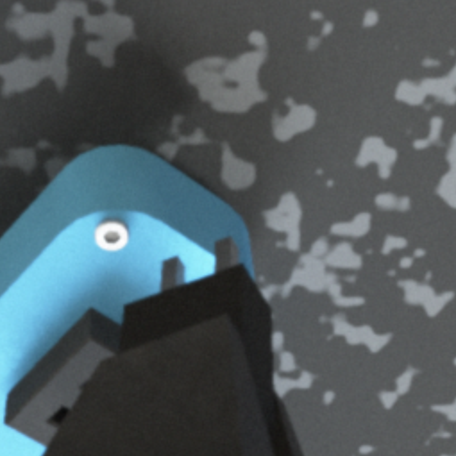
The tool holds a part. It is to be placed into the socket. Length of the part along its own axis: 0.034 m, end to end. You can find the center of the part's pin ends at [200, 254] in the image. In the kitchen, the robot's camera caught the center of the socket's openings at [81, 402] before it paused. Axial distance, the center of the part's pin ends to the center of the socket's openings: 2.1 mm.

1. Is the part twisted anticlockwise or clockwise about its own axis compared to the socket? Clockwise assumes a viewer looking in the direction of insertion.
Clockwise
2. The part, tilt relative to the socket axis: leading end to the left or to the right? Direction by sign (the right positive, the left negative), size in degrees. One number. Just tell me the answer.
4
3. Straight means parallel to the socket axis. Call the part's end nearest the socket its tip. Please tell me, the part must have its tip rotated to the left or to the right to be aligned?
To the left.
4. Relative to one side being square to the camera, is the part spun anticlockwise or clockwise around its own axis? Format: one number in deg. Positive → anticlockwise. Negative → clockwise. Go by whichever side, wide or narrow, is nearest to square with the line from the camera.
28
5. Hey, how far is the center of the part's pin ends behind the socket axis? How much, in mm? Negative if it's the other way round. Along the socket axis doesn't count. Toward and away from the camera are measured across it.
-27
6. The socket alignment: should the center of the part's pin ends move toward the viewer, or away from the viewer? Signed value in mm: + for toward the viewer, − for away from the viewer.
-27
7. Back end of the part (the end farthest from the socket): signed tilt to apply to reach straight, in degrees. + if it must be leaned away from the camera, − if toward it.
-6°
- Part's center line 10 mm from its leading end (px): [198, 304]
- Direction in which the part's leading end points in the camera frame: [-0.02, -0.59, 0.80]
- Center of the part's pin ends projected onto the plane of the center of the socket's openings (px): [199, 245]
